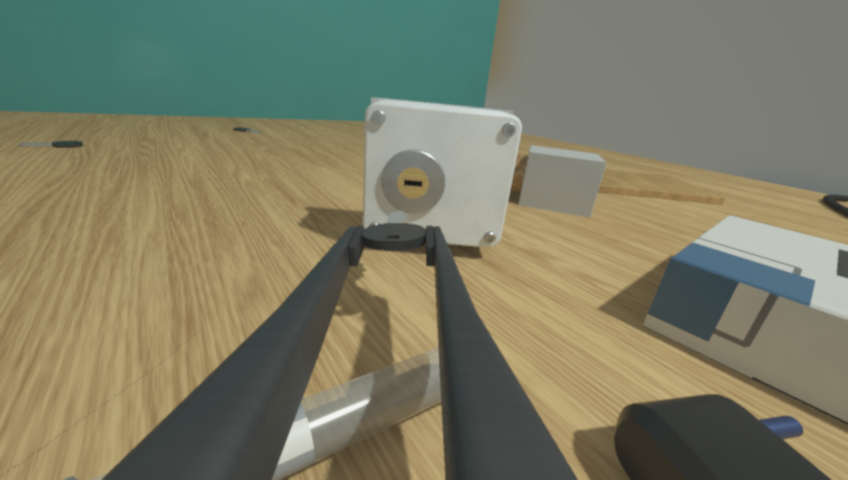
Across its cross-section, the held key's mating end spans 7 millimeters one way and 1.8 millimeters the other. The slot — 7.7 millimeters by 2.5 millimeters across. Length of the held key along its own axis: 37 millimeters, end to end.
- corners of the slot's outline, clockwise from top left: (404, 179), (422, 181), (422, 187), (403, 185)
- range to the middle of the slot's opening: 14.7 cm
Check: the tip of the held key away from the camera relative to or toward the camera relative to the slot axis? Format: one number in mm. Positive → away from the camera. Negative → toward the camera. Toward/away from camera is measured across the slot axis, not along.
7
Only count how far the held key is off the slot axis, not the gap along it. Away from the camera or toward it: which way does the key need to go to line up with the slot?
toward
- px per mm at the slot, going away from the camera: 2.4
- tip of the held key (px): (400, 213)
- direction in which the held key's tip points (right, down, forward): [0.00, -0.31, 0.95]
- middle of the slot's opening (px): (413, 183)
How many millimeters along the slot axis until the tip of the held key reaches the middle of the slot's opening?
Unclear when looking along the axis: about 10 to 26 mm. A look from the side would settle it.
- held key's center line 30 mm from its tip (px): (393, 238)
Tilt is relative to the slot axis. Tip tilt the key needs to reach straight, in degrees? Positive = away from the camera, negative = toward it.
-5°
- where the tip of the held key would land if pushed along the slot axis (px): (403, 198)
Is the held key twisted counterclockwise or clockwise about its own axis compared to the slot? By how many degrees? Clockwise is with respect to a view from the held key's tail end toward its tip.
counterclockwise, 5°
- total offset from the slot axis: 8 mm
